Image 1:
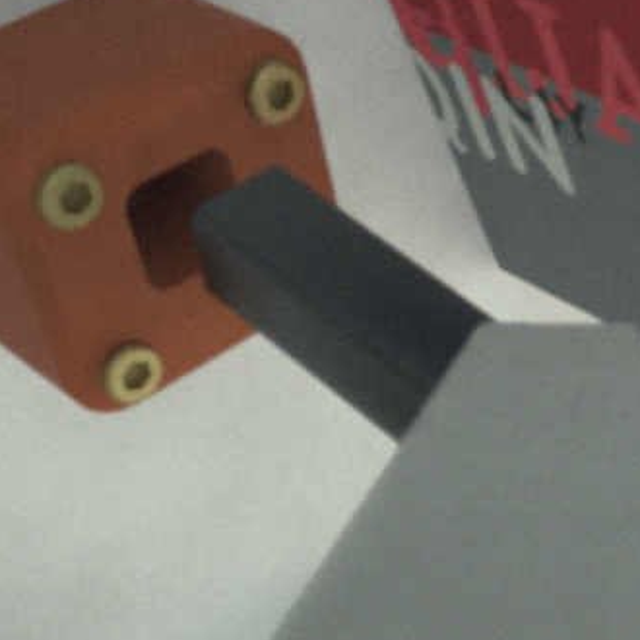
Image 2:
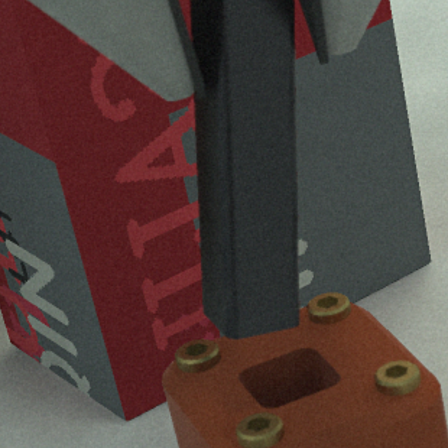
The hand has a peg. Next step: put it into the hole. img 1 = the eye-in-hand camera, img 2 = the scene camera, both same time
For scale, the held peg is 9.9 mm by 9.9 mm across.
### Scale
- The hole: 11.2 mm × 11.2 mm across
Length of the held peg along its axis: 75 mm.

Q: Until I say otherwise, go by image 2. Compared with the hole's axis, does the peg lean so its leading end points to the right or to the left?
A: Left
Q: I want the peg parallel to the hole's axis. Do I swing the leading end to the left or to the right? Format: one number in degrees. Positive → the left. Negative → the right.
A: -10
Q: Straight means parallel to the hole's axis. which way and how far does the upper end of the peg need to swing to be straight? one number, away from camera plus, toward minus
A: -3°
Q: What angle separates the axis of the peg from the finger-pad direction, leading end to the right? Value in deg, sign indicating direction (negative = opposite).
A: -14
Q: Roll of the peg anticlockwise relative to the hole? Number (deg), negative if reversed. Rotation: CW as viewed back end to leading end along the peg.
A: +2
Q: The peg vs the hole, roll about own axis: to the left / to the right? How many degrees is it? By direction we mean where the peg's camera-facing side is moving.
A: Right, 2 degrees
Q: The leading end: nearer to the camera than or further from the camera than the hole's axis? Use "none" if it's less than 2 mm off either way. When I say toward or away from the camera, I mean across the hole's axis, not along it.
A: none
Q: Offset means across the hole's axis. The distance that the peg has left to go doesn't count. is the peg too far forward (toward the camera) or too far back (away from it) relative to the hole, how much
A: too far forward, 1.3 mm
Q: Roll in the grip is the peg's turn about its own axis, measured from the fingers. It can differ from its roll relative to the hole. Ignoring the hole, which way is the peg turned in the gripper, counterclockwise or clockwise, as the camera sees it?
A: It's turned counterclockwise in the gripper.
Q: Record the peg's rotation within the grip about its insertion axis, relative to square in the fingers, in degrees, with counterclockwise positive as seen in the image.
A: +16°
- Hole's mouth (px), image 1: [188, 220]
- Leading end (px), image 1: [244, 230]
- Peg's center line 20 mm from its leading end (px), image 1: [398, 346]
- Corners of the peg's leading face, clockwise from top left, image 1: [188, 212], [282, 159], [296, 246], [207, 299]
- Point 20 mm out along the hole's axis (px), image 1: [321, 297]
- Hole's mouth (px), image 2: [289, 377]
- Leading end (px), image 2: [251, 317]
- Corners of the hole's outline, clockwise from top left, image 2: [233, 373], [311, 344], [346, 381], [265, 412]
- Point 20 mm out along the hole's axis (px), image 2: [260, 244]
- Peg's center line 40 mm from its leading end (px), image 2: [242, 11]
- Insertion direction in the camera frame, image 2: [0.08, 0.83, 0.56]
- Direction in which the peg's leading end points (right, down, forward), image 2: [-0.07, 0.88, 0.47]
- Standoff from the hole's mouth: 10.7 mm
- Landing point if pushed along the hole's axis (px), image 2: [266, 387]
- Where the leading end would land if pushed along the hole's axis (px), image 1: [175, 191]
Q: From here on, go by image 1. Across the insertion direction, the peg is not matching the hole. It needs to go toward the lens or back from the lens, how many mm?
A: Back from the lens, 2.8 mm.
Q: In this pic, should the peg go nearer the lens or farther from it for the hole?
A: Farther
